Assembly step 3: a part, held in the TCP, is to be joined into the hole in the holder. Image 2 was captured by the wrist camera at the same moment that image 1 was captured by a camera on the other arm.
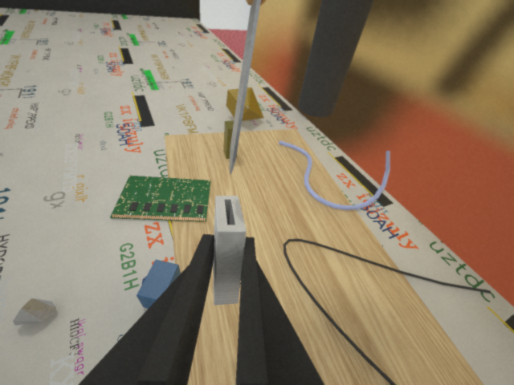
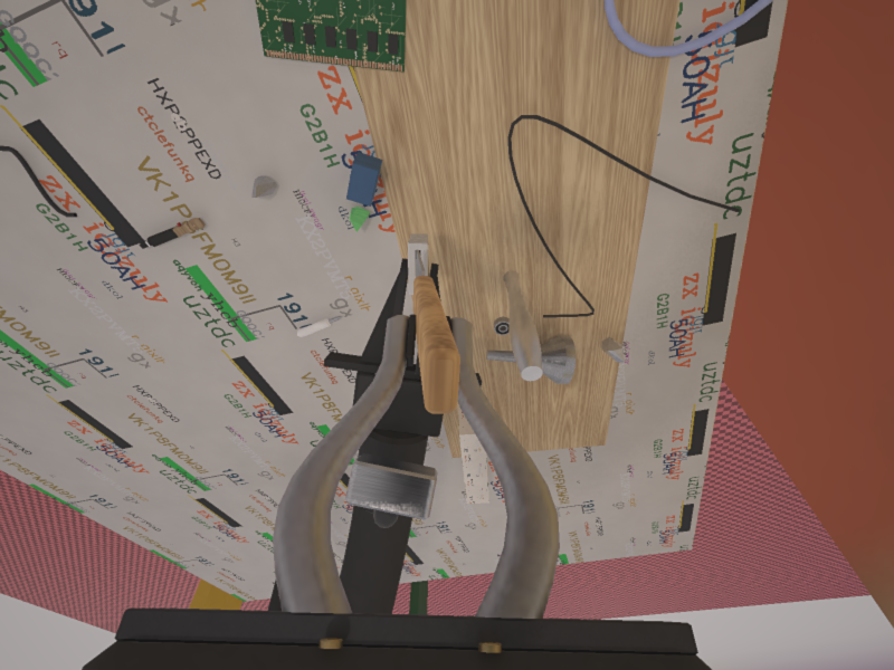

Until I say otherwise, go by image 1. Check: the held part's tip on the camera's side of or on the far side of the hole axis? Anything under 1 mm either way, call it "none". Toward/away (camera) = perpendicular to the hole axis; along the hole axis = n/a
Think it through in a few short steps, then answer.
Tip at (230, 170), hole at (229, 210)
Gap along the axis ≈ 18.4 mm
Pushed straight in, it lands at (227, 205)
Its miss has a component of 5.7 px away from the camera
Scale that way ≈ 1.03 px/mm
Offset = 5.7 / 1.03 = 5.5 mm
Answer: far side
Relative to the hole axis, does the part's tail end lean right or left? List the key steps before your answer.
Tip at (230, 170)
50 mm back along its center line: (248, 45)
If it were straight, that would be at (238, 43)
The difference has a component of 10.2 px right
At about 2.71 px/mm, that's 10.2 / 2.71 = 3.8 mm
Its tail end leans asin(3.8 / 50) = 4° that way, so its tip points left
Answer: right
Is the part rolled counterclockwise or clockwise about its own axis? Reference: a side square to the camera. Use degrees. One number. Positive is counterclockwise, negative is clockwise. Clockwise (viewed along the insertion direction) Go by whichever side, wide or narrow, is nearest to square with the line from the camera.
5
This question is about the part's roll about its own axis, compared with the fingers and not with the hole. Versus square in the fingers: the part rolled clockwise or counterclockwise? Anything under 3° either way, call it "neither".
neither
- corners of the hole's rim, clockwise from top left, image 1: (224, 199), (230, 199), (235, 224), (227, 224)
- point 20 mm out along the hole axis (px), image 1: (232, 171)
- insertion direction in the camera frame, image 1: [-0.11, 0.89, 0.43]
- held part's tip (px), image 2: (416, 266)
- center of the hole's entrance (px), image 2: (418, 269)
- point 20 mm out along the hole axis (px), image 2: (417, 276)
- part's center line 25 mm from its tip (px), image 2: (418, 275)
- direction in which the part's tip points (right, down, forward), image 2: [-0.11, -0.35, 0.93]
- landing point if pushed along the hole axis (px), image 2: (417, 260)
